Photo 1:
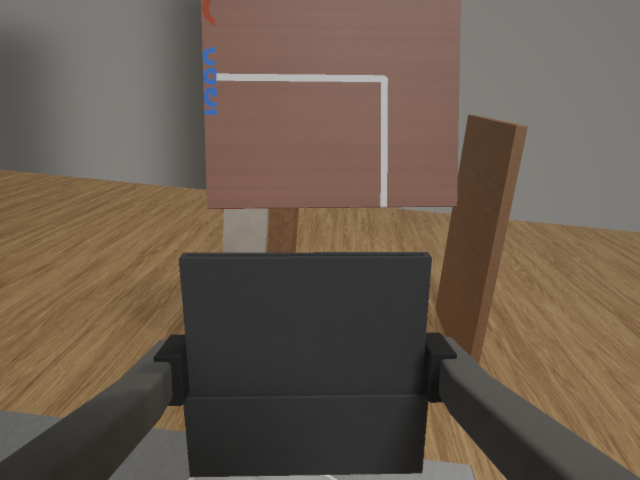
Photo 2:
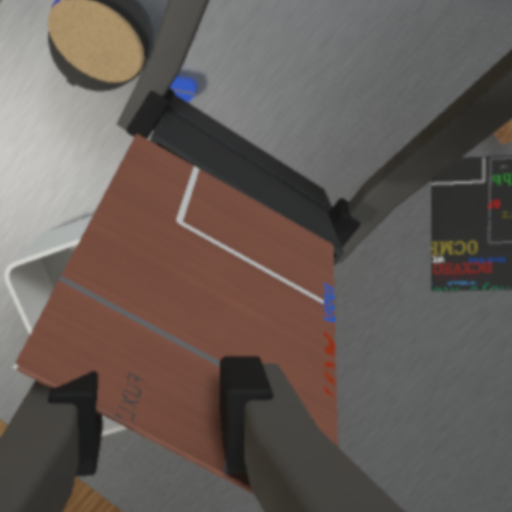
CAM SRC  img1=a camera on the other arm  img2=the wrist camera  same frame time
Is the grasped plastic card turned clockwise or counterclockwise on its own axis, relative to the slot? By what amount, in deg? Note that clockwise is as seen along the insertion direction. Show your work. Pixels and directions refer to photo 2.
Across its leading end, its midline runs from (140, 137) to (327, 242)
Matched to the slot, that would run from (143, 133) to (324, 246)
So it's rolled about 3° counterclockwise
Answer: Counterclockwise, 3 degrees
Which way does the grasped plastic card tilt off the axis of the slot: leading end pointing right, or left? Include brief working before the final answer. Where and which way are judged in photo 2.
Leading end at (235, 190)
50 mm back along its center line: (209, 311)
If it were straight, that would be at (240, 267)
The difference has a component of 34.5 px left
At about 5.54 px/mm, that's 34.5 / 5.54 = 6.2 mm
Its back end leans asin(6.2 / 50) = 7° that way, so its leading end points right
Answer: Right
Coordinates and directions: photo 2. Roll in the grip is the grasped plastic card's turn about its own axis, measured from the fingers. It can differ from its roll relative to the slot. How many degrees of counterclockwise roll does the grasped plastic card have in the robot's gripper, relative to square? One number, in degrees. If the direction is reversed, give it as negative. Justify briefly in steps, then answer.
Across its leading end, its midline runs from (140, 137) to (327, 242)
Square in the fingers, that would run from (129, 183) to (344, 198)
So it's rolled about 28° clockwise
Answer: -28
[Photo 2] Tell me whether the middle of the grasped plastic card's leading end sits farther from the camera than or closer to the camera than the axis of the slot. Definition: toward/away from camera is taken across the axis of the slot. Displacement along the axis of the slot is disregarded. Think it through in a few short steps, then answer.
Photo 2: leading end at (235, 190), slot at (246, 201)
Photo 1: leading end at (334, 207), slot at (306, 255)
Let g be the gap along the axis, d the offset away from photo 2's camera, and s the offset to the right in photo 2
s ≈ -2.6 mm
In photo 2 it looks -2.8 mm out along the axis: 0.29 g + 0.96 d + 0.02 s = -2.8
In photo 1 it looks 10.2 mm out along the axis: 0.94 g + 0.26 d - 0.2 s = 10.2
Solving: g = 12.1 mm, d = -6.5 mm
Answer: Closer
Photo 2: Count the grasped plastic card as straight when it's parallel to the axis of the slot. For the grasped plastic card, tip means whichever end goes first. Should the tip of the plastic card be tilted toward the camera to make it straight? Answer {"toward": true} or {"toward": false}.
{"toward": false}
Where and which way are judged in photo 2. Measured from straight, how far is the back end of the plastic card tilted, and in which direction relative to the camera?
10°, away from the camera
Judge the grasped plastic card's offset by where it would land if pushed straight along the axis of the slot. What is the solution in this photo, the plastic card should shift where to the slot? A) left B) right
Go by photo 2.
B
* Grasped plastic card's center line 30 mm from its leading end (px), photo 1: (333, 64)
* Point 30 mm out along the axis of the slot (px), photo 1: (305, 121)
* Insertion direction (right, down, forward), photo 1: [-0.01, 0.95, 0.30]
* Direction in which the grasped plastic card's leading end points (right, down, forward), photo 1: [0.01, 1.00, 0.09]
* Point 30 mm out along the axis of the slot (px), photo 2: (251, 241)
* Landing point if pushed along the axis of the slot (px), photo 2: (234, 177)
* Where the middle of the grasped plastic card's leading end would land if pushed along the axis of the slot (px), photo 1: (333, 260)
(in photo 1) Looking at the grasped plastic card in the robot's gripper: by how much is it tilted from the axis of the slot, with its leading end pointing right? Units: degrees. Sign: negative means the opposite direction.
1
